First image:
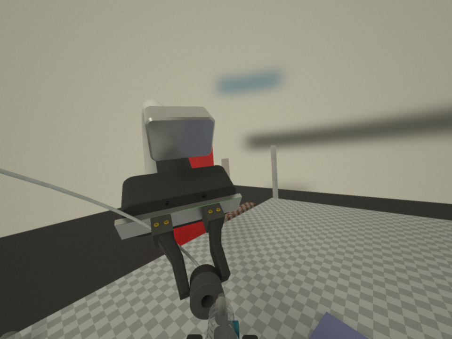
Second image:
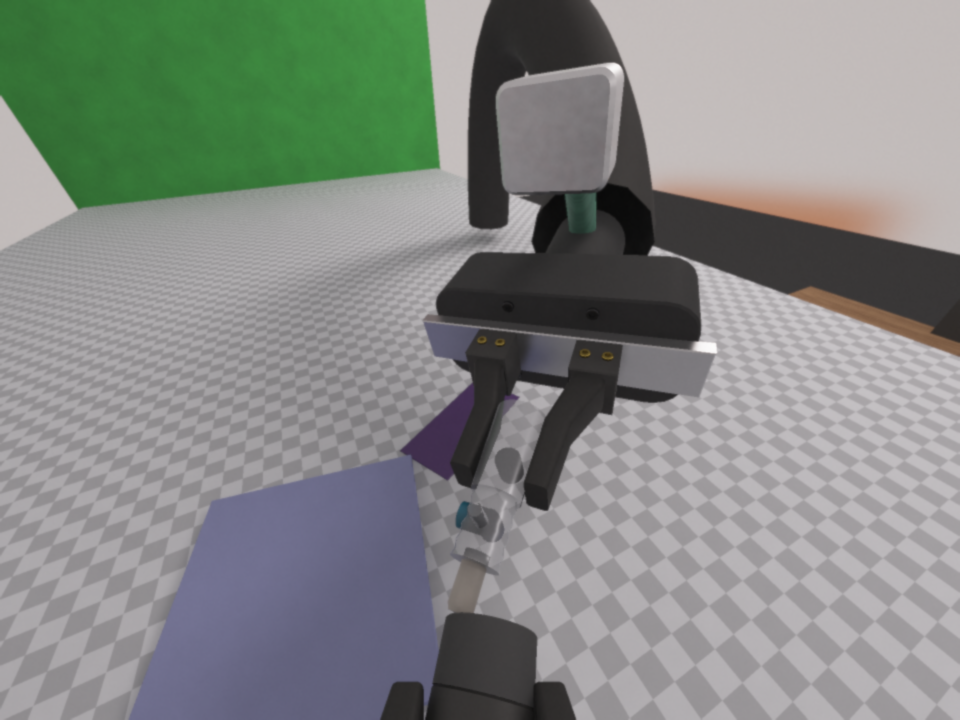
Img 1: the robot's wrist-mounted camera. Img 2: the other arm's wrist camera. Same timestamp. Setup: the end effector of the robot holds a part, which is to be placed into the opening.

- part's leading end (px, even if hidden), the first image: [221, 301]
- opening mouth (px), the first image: [207, 301]
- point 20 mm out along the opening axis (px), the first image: [211, 330]
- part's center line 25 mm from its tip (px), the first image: [221, 334]
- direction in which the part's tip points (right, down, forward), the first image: [-0.02, 0.14, 0.99]
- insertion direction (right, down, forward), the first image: [-0.21, 0.03, 0.98]
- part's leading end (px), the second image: [458, 613]
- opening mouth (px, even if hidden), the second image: [490, 626]
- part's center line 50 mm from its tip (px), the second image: [513, 441]
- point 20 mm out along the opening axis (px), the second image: [501, 541]
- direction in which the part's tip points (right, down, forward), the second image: [-0.34, 0.73, -0.59]
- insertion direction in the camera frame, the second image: [-0.18, 0.67, -0.72]
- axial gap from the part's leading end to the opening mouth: 1.4 mm
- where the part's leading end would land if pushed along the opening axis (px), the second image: [457, 620]
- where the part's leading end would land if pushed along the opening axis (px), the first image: [221, 299]
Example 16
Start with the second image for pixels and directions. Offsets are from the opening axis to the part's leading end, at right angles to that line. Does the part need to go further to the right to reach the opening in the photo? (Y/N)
Y
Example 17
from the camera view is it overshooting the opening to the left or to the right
to the left
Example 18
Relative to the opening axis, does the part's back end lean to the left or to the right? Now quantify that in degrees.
right, 9°
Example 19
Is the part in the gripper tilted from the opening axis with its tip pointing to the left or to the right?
left
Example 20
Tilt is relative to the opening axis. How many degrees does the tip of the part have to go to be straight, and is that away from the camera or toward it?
8°, toward the camera
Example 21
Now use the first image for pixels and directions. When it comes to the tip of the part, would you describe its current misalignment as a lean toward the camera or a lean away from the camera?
Away
